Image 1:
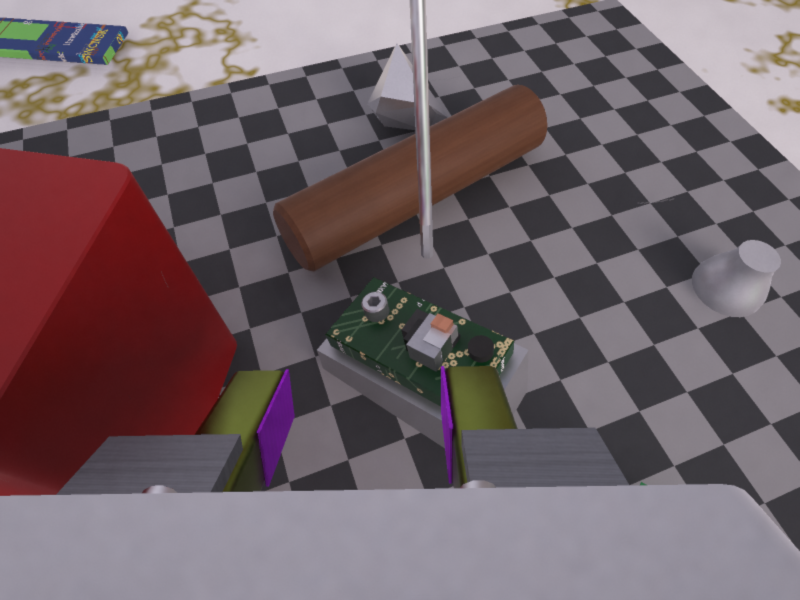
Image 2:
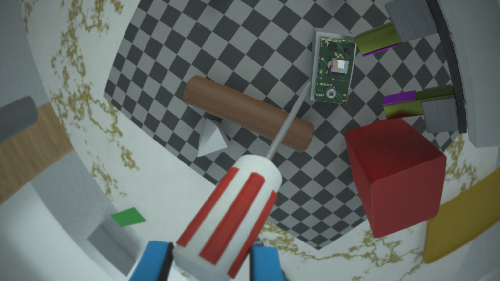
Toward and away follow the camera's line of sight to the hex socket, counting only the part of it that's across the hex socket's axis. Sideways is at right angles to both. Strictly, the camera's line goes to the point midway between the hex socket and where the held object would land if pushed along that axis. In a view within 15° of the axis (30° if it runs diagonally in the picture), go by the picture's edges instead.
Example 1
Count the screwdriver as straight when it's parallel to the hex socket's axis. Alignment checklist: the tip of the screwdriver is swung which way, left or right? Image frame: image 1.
left
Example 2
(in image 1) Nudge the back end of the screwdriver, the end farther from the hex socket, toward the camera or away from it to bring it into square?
Toward the camera
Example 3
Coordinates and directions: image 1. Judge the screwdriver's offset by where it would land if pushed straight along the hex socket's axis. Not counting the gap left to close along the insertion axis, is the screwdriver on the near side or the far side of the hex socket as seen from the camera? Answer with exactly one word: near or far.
far
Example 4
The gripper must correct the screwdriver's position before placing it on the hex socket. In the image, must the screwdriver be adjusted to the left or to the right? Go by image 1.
To the left
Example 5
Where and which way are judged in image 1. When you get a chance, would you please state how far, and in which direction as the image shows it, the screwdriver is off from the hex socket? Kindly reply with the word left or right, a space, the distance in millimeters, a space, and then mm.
right 16.8 mm
